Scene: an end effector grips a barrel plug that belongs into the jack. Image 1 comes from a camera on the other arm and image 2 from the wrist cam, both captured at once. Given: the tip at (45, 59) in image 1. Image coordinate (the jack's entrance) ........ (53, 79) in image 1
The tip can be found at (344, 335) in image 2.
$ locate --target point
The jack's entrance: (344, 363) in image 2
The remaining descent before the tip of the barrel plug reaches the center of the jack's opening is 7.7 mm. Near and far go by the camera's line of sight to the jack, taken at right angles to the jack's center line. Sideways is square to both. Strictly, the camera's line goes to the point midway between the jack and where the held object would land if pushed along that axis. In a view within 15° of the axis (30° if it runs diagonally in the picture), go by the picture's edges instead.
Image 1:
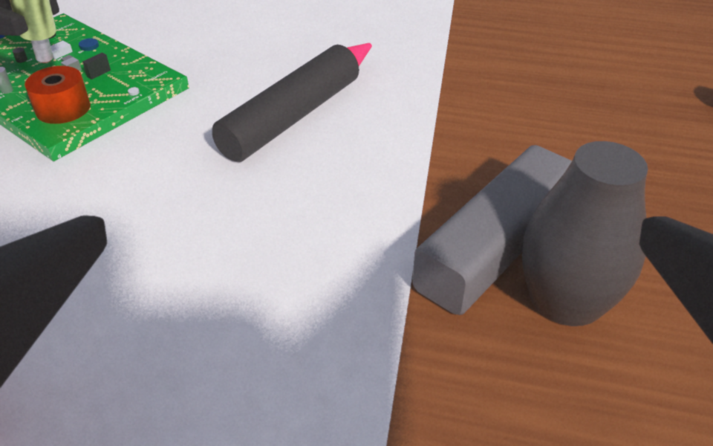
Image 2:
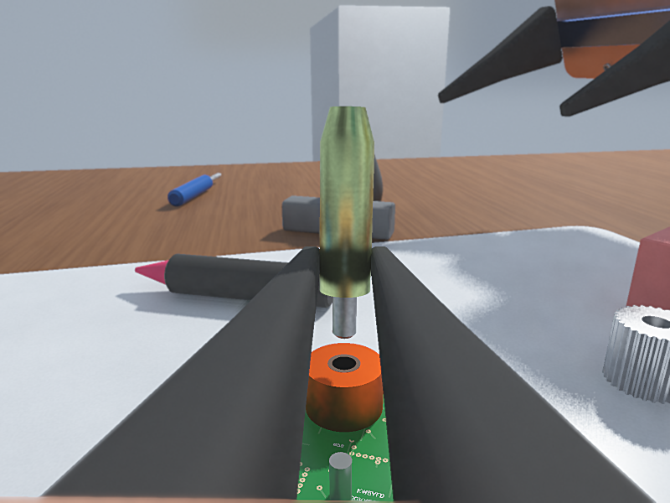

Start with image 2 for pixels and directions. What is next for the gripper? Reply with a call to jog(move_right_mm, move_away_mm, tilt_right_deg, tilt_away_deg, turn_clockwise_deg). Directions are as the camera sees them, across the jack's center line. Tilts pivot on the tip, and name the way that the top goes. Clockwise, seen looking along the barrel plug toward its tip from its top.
jog(0.0, 0.6, -1, -7, 0)
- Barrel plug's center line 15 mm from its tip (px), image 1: (34, 20)
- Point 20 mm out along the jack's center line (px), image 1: (34, 26)
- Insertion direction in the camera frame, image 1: [0.00, 0.73, 0.69]
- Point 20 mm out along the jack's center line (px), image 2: (344, 285)
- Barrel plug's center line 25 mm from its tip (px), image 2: (345, 228)
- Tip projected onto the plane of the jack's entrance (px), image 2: (344, 364)
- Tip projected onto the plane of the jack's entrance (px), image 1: (51, 79)
